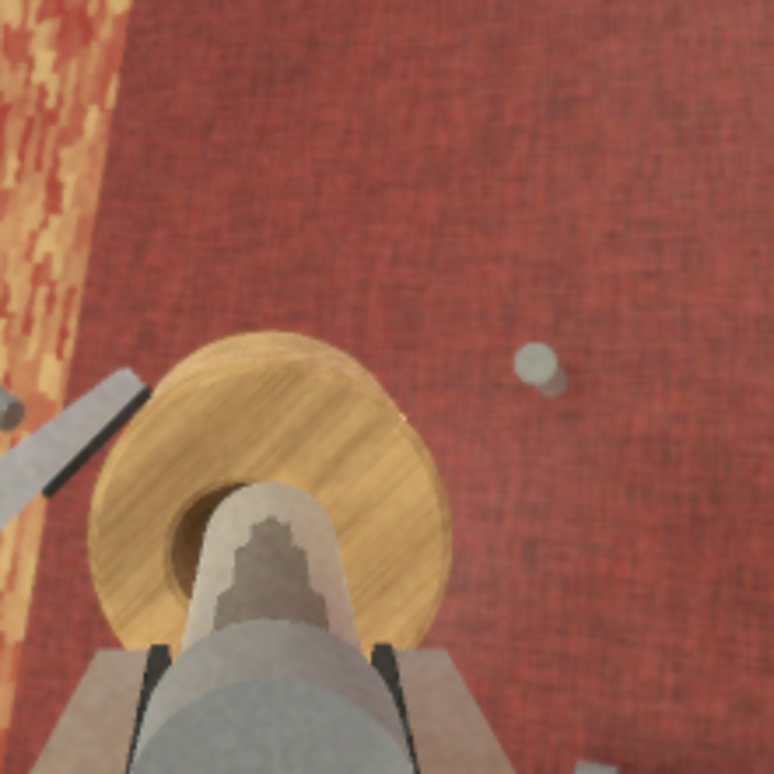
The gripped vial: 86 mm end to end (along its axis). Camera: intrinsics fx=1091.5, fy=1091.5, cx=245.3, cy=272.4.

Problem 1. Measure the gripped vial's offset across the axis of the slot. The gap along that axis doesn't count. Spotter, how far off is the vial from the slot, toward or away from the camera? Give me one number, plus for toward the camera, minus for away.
+6.4 mm

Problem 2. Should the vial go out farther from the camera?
Yes

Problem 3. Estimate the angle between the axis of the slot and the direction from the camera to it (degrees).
17

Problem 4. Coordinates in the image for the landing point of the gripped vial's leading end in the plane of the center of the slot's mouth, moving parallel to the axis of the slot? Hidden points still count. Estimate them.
(270, 522)

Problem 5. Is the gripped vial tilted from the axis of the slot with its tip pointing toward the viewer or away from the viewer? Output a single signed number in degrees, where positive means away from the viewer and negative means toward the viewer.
0

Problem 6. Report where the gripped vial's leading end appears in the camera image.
(270, 546)

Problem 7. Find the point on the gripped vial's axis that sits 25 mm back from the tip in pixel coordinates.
(270, 595)

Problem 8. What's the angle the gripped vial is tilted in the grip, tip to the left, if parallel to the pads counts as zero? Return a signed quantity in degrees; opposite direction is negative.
0

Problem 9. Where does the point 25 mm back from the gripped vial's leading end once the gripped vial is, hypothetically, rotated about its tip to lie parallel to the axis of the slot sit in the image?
(270, 595)

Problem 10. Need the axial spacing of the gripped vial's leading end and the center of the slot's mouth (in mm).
14.7

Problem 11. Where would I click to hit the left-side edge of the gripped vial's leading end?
(211, 543)

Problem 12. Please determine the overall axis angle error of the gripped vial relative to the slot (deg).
0
